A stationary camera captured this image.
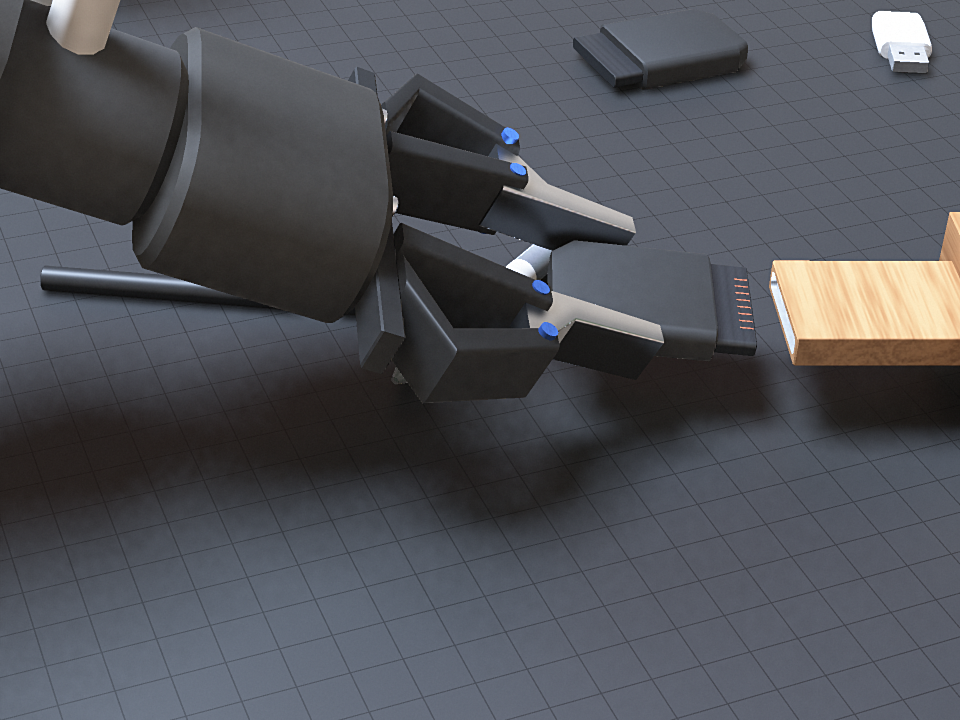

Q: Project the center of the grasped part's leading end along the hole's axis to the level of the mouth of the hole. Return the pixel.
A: (778, 311)

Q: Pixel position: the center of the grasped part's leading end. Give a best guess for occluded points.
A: (750, 311)

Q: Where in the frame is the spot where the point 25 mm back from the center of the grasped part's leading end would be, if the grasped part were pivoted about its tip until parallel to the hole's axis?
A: (654, 310)

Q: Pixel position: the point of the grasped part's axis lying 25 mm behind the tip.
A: (655, 301)

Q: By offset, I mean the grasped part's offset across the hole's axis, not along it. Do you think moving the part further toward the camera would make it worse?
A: No

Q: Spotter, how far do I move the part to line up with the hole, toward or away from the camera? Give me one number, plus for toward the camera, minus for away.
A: +5.3 mm

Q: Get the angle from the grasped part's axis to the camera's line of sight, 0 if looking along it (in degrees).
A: 78

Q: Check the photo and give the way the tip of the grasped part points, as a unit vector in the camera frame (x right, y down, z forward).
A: [0.99, 0.10, 0.08]

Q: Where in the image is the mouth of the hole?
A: (782, 311)

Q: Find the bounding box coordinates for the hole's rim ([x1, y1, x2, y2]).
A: [771, 272, 794, 352]

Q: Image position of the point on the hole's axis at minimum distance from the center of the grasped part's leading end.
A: (754, 311)

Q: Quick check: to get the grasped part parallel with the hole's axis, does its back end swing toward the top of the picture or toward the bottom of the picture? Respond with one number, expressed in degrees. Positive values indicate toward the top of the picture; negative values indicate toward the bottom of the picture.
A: -6

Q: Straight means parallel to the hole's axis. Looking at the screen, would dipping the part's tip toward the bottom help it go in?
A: No

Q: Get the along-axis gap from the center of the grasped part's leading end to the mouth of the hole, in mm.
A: 7.4

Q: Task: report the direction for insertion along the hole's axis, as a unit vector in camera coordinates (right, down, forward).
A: [1.00, 0.00, 0.07]

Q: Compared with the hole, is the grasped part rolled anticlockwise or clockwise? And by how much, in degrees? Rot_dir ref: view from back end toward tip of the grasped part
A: 7° clockwise

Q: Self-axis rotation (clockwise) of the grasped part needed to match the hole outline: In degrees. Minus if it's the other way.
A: -7
